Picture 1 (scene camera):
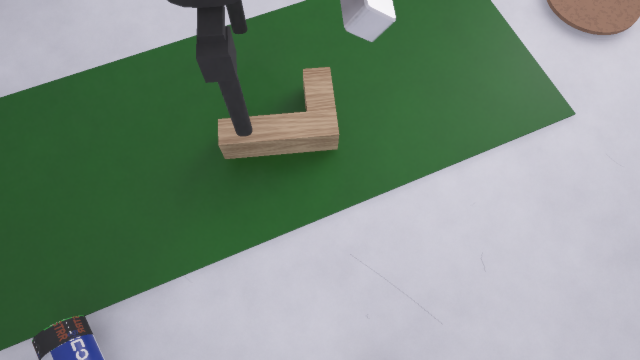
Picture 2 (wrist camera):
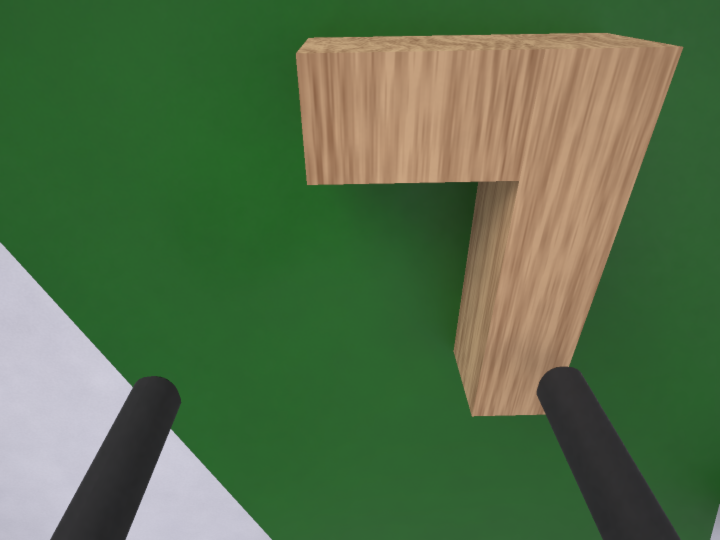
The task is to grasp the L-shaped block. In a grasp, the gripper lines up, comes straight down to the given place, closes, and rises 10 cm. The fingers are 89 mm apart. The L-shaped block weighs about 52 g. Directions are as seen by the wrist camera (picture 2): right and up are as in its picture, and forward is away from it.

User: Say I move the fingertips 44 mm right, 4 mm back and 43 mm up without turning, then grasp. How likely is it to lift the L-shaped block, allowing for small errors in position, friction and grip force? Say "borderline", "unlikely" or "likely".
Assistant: likely

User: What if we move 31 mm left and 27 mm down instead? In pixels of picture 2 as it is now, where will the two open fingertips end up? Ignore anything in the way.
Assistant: [55, 498] and [411, 489]

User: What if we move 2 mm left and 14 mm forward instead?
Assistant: [194, 375] and [507, 368]
